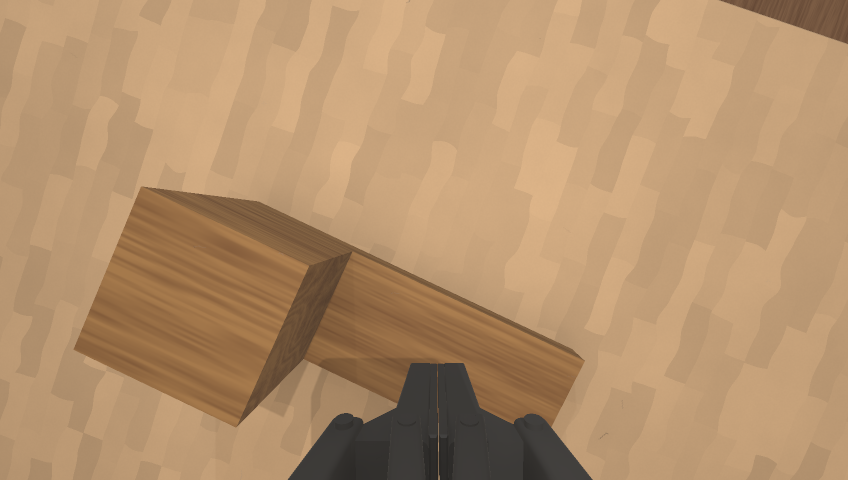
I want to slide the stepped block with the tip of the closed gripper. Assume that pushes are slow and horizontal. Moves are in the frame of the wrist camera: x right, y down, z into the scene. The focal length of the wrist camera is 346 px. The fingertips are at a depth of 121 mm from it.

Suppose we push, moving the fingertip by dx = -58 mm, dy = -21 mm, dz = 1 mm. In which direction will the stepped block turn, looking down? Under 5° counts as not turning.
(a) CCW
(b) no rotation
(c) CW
b
